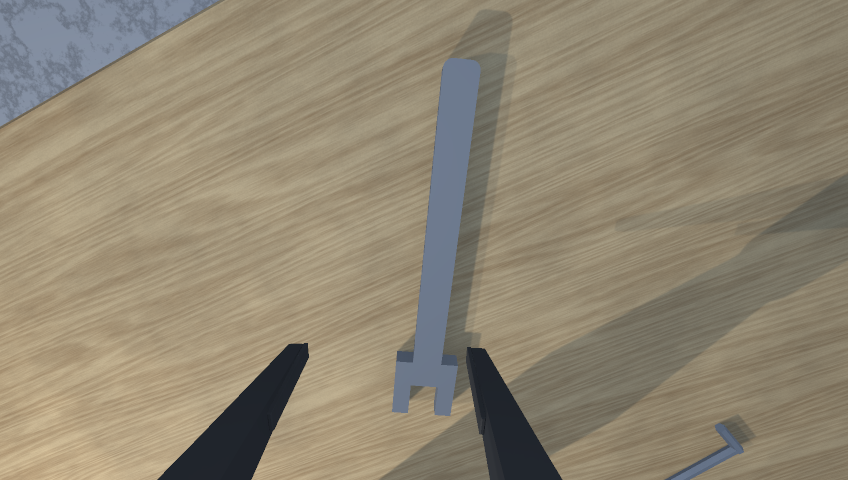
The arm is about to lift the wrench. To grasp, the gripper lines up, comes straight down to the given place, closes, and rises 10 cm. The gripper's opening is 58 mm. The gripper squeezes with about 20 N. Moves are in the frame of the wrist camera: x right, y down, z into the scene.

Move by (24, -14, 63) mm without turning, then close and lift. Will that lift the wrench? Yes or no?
No
